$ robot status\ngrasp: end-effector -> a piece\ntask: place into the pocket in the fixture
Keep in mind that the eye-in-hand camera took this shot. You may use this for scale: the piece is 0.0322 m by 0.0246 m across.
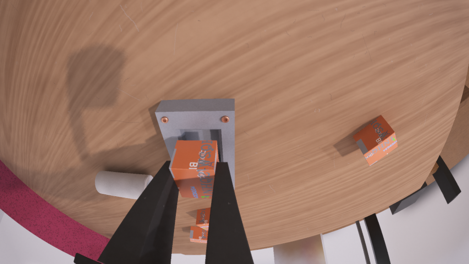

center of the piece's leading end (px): (200, 157)
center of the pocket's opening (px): (201, 149)
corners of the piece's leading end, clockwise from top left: (177, 139), (216, 140), (219, 172), (186, 171)
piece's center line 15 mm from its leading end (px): (197, 176)
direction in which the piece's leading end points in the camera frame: [0.00, -0.67, 0.75]
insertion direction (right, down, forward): [0.00, -0.67, 0.75]
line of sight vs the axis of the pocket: 48°
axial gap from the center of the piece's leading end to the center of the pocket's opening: 7 mm
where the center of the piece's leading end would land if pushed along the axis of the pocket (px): (201, 149)
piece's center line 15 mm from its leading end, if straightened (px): (197, 176)
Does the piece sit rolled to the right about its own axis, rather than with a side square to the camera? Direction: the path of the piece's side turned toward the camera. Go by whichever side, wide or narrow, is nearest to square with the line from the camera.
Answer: no
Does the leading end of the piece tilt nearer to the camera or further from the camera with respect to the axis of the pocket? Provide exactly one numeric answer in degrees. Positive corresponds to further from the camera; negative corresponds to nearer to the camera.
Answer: 0
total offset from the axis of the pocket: 0 mm
